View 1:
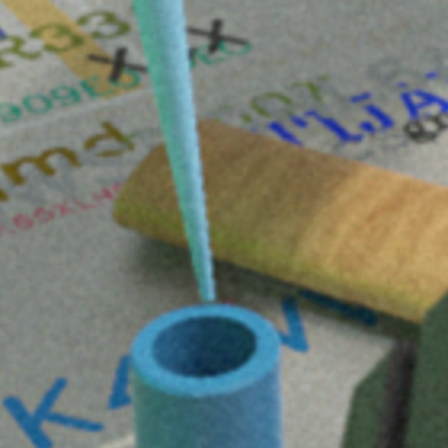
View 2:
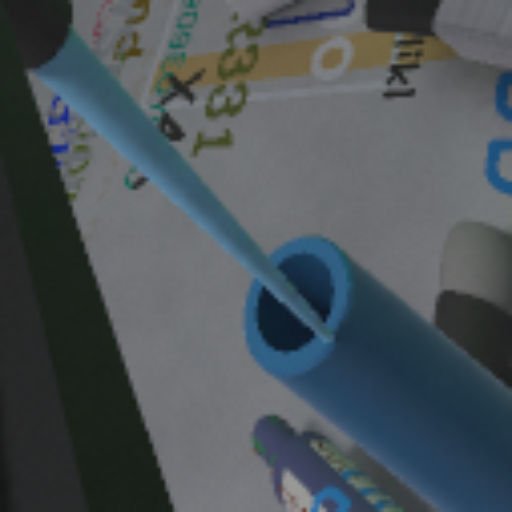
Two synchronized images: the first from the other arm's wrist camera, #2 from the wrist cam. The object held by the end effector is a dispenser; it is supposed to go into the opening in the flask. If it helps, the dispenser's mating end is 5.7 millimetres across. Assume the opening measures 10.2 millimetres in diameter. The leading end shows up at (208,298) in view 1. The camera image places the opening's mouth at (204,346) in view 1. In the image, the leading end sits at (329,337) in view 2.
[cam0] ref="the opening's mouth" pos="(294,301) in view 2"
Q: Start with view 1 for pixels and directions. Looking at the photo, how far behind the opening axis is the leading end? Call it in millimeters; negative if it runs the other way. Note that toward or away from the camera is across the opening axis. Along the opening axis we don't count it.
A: 7
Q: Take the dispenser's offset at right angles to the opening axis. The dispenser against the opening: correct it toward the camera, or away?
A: toward the camera
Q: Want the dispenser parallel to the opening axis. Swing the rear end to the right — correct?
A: Yes
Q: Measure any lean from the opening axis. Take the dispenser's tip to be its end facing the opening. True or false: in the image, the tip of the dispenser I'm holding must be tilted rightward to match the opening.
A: False
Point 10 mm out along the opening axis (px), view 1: (200,257)
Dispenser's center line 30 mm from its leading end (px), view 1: (161,25)
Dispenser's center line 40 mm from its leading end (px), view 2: (69,67)
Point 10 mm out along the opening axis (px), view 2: (226,245)
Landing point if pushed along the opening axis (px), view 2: (333,341)
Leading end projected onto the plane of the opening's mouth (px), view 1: (208,303)
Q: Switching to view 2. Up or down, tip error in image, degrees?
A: Down 5.9°
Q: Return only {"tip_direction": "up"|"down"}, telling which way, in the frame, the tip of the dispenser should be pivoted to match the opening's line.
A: {"tip_direction": "up"}
